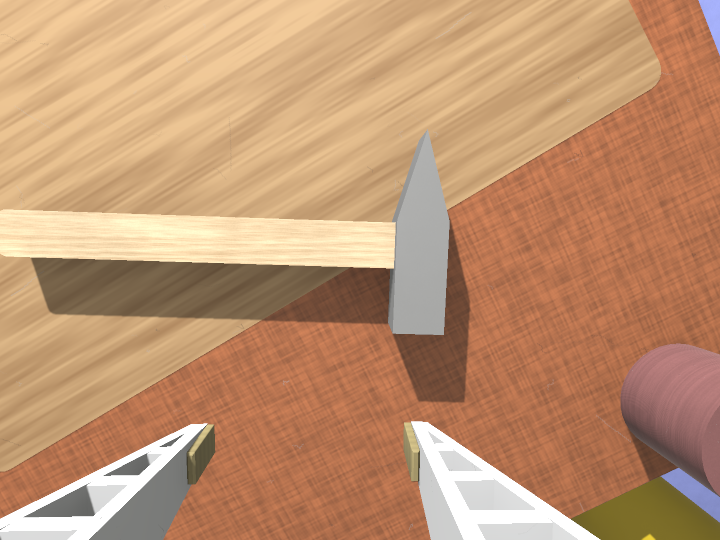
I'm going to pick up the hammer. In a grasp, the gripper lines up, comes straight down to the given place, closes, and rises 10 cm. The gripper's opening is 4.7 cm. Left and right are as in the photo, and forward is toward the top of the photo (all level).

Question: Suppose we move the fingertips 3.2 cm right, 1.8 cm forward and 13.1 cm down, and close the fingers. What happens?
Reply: A finger hits the hammer on the way in.

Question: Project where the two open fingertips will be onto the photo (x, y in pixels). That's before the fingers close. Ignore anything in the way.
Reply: (347, 292) and (430, 292)

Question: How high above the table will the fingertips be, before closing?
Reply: 1.9 cm
